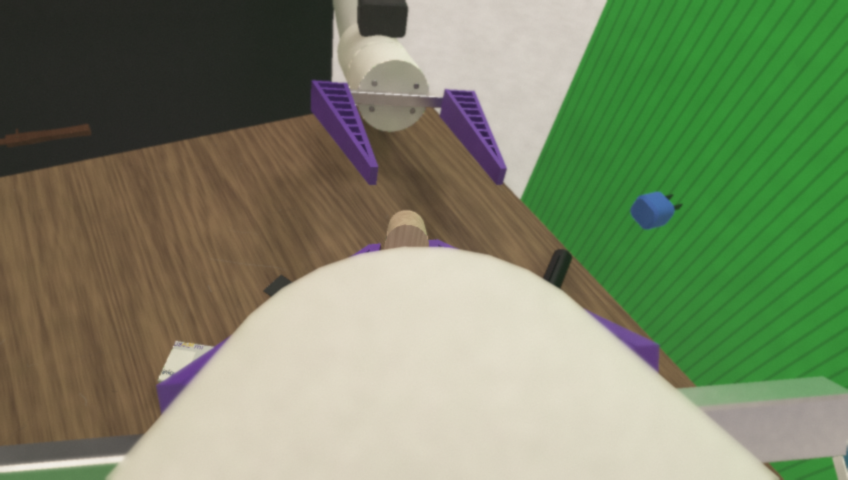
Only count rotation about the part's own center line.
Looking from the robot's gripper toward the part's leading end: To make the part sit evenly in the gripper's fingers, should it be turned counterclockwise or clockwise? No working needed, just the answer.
counterclockwise

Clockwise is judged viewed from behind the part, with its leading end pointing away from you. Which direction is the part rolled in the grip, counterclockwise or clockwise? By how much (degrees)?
clockwise, 14 degrees

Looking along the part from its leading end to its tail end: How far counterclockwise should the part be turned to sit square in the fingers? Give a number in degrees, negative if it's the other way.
-14

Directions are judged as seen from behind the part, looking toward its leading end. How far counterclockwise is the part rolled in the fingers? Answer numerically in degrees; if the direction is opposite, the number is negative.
-14
